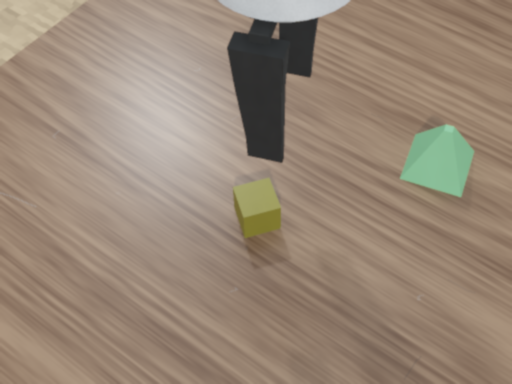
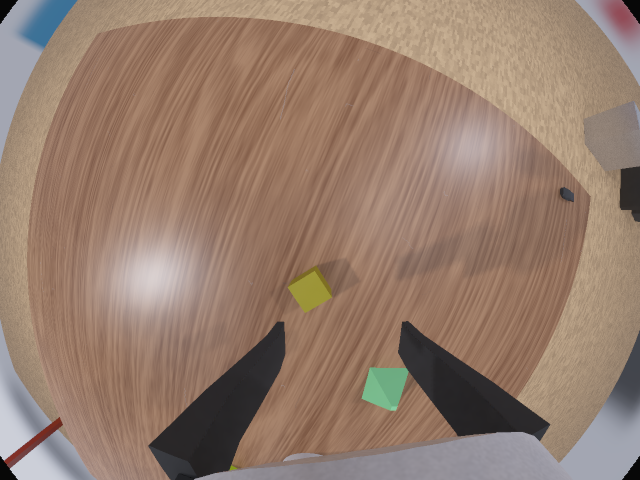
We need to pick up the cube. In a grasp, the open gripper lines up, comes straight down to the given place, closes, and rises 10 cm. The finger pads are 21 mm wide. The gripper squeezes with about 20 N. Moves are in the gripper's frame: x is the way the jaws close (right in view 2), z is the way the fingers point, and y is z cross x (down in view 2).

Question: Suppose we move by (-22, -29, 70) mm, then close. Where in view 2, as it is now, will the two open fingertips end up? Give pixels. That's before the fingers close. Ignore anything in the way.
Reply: (272, 266) and (352, 267)

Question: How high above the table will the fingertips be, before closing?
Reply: 17 mm

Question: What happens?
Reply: It slips out as the fingers close.

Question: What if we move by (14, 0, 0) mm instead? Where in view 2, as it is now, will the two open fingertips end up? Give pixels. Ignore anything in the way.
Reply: (308, 339) and (421, 335)

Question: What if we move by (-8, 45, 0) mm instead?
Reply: (275, 395) and (378, 397)

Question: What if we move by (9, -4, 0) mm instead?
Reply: (301, 333) and (415, 330)

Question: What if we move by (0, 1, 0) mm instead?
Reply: (285, 338) and (399, 338)

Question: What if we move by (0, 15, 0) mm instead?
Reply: (286, 359) and (396, 358)

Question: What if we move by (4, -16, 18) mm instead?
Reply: (295, 303) and (401, 302)

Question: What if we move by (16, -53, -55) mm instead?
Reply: (304, 264) and (498, 262)

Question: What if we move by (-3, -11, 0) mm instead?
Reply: (278, 320) and (397, 321)
